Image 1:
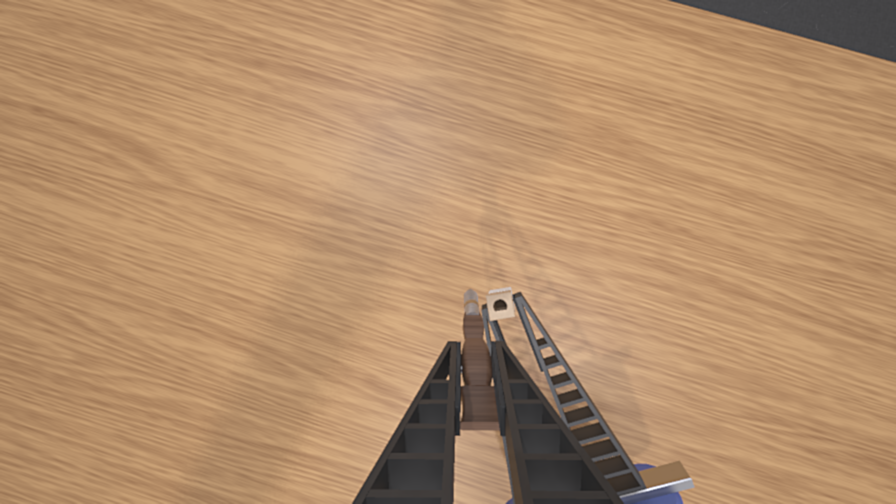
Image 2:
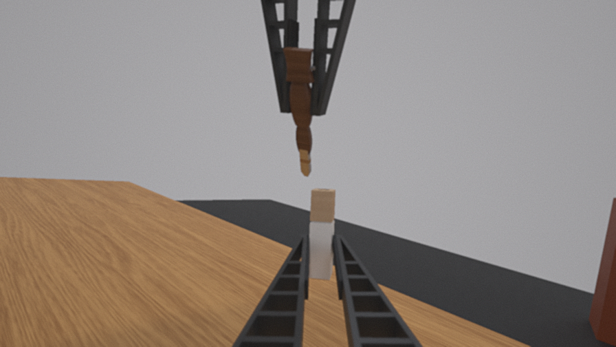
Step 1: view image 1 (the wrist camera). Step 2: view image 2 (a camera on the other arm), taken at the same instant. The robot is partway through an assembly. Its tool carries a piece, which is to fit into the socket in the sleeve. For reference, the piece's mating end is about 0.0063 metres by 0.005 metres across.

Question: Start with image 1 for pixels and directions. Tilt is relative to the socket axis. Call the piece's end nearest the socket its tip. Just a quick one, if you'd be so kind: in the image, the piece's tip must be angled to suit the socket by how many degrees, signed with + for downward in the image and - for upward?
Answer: +34°

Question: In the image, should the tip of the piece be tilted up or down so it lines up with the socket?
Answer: down

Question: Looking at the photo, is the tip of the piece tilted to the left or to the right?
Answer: To the left.

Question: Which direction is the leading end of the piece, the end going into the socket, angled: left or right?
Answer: left

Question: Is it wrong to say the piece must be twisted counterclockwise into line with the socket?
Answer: No

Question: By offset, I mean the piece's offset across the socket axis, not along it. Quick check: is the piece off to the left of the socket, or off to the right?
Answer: It's off to the left.

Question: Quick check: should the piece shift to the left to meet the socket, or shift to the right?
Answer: It should shift to the right.

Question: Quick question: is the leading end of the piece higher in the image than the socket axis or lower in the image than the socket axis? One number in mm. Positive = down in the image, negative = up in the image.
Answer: -7.4

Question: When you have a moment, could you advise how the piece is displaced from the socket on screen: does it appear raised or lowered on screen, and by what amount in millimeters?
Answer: Raised, 7.4 mm
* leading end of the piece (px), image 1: (470, 290)
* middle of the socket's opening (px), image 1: (500, 306)
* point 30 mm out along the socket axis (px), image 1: (498, 313)
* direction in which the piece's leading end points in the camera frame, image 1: [-0.01, -0.53, 0.85]
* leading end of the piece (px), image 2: (306, 175)
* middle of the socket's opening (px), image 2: (323, 189)
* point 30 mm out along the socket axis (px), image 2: (325, 134)
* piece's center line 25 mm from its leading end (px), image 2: (303, 138)
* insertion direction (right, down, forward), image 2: [-0.04, 1.00, 0.03]
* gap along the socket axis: 6.7 mm
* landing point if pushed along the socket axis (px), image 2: (306, 187)
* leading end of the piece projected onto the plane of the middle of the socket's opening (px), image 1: (471, 290)
